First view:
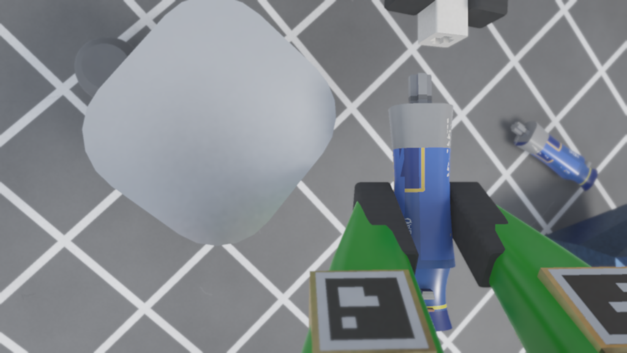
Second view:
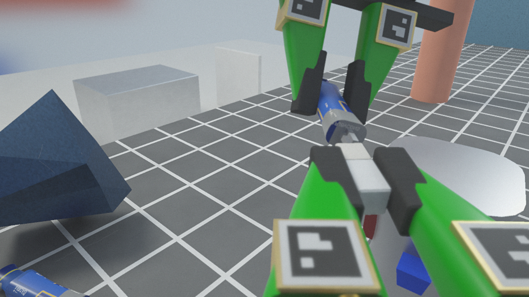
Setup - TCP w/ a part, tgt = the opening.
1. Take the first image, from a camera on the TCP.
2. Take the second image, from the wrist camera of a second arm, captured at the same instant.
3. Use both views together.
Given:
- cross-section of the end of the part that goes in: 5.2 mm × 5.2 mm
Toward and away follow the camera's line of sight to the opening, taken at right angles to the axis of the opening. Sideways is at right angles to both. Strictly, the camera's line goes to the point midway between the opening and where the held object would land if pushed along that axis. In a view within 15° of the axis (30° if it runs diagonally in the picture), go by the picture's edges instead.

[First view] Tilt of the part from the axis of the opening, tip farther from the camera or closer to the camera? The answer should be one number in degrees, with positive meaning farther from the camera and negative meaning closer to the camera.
+1.1
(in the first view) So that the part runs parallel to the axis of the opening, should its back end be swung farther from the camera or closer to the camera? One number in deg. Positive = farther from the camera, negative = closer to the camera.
+1.1
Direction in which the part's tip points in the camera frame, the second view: [0.08, 0.54, -0.84]
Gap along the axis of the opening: 8.6 mm
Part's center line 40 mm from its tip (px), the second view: (326, 99)
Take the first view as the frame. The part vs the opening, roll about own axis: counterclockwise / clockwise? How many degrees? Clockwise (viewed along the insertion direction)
Counterclockwise, 15.9°
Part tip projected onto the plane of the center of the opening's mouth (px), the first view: (419, 41)
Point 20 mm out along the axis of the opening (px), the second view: (331, 126)
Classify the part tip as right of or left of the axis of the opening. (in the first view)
Left
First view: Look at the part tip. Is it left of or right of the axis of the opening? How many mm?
Left, 5.3 mm
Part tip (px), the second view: (352, 146)
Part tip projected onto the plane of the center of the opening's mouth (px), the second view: (360, 160)
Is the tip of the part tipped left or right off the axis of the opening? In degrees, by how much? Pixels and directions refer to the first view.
Left, 0.6°
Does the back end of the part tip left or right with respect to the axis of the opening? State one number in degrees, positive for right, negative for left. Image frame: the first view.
+0.6
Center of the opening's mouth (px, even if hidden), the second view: (346, 155)
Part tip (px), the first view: (419, 75)
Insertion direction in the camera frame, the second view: [0.08, 0.52, -0.85]
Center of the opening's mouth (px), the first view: (442, 40)
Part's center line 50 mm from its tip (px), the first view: (422, 277)
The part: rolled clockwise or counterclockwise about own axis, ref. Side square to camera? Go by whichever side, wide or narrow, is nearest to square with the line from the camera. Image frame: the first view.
Clockwise
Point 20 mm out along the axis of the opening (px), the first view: (442, 120)
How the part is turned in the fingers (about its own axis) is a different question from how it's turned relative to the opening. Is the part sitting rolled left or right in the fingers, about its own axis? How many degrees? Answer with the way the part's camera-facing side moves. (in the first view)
Left, 2.9°
